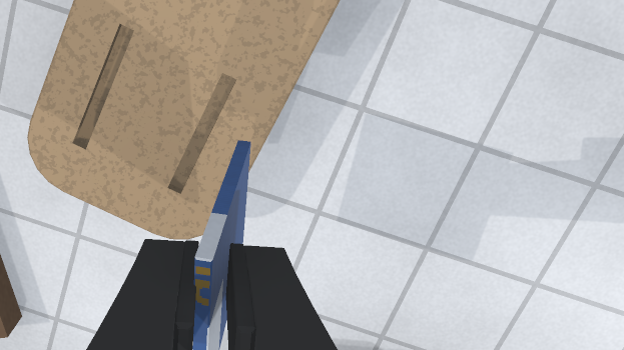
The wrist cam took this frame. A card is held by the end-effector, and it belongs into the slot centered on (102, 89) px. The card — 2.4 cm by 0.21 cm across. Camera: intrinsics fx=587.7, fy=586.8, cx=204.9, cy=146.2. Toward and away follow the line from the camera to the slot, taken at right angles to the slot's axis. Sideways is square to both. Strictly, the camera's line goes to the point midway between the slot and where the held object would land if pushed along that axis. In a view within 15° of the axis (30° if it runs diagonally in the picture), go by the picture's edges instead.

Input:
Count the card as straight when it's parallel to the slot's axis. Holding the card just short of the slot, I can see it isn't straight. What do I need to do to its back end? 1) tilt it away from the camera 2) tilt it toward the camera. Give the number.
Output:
2
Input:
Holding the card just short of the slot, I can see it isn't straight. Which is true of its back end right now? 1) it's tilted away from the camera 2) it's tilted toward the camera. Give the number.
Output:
1
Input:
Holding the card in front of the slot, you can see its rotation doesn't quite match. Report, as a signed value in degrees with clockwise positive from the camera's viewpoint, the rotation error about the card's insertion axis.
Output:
-21.3 degrees
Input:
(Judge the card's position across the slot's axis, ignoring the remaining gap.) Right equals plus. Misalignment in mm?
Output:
31 mm
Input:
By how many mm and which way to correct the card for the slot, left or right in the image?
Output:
31 mm left
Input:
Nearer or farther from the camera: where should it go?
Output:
nearer
